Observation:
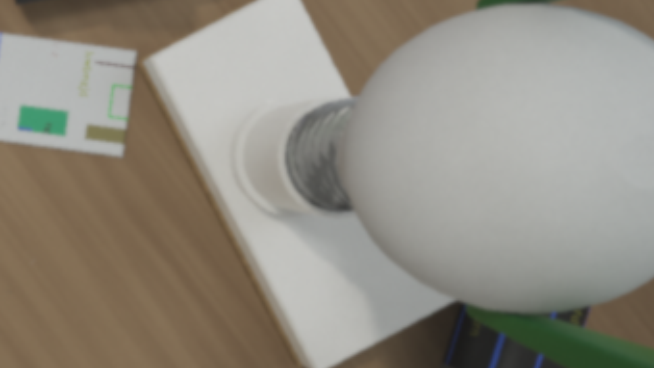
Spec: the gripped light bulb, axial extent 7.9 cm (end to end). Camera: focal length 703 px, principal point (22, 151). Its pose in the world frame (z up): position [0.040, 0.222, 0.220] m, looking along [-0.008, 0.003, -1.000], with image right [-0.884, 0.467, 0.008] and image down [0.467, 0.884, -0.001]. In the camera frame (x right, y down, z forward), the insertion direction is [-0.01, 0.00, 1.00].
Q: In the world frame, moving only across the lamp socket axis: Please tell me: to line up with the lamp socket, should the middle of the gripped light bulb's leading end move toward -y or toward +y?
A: +y
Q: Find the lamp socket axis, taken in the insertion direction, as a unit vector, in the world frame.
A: [0.00, 0.00, -1.00]
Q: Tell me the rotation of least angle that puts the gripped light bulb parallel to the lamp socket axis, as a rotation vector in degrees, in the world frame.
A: [1, 1, 0]
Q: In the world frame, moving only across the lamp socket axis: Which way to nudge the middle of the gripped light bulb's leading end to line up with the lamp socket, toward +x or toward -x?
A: -x
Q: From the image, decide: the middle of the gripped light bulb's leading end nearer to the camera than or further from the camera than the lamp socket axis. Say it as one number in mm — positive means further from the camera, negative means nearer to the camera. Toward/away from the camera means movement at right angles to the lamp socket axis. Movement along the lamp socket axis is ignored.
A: -2.6
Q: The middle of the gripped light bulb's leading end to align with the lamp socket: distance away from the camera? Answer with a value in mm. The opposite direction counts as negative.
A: +2.6
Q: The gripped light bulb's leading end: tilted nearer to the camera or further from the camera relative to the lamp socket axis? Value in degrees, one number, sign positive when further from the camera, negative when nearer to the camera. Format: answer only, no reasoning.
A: -1
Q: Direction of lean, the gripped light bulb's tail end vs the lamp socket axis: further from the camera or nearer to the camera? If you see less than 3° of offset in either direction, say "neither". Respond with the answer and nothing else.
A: neither
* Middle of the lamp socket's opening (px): (339, 157)
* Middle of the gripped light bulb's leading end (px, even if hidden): (339, 153)
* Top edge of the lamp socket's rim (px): (340, 101)
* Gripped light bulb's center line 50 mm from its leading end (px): (485, 157)
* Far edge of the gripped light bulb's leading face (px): (388, 154)
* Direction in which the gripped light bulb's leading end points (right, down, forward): [-0.03, -0.01, 1.00]
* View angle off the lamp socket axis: 25°
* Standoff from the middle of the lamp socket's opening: 5.4 mm
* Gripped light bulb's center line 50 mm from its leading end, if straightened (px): (479, 154)
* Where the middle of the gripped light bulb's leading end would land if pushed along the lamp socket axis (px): (329, 153)
